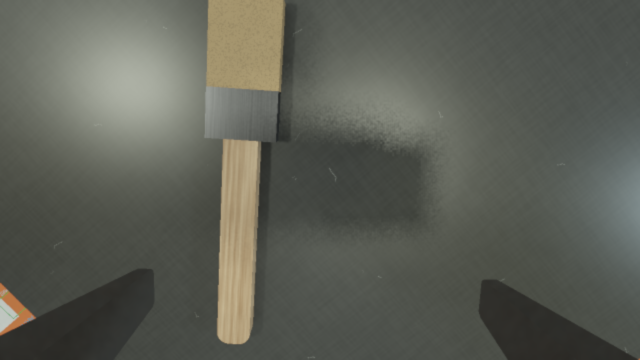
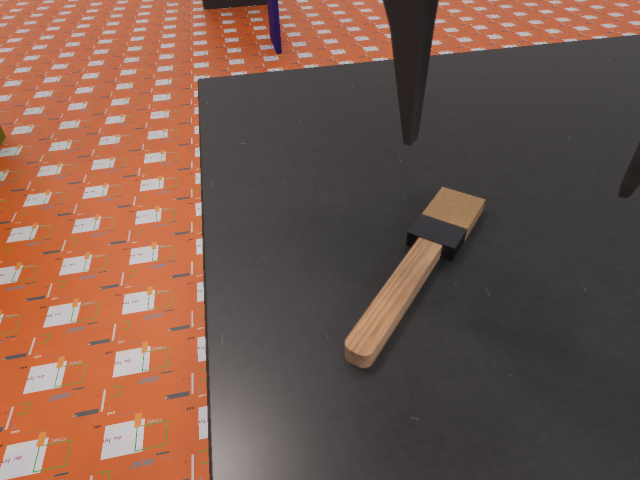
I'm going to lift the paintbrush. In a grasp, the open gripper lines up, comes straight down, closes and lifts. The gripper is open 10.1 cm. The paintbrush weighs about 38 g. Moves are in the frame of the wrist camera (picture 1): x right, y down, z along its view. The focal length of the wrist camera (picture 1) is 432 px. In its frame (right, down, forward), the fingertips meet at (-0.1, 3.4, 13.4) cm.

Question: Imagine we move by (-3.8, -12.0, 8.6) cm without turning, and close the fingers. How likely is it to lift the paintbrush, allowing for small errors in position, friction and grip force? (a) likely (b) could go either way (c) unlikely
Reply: a

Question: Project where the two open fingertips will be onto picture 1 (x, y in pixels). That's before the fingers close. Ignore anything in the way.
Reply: (144, 8) and (342, 15)

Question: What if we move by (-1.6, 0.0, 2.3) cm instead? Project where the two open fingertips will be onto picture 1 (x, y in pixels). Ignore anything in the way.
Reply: (133, 270) and (412, 279)

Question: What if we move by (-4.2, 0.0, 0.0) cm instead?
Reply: (17, 285) and (342, 296)

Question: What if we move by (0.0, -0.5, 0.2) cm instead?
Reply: (156, 269) and (477, 279)

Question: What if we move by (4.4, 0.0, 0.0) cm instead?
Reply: (295, 285) and (621, 296)

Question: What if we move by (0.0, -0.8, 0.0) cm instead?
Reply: (154, 259) and (480, 270)

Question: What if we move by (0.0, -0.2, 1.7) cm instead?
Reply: (172, 268) and (462, 277)
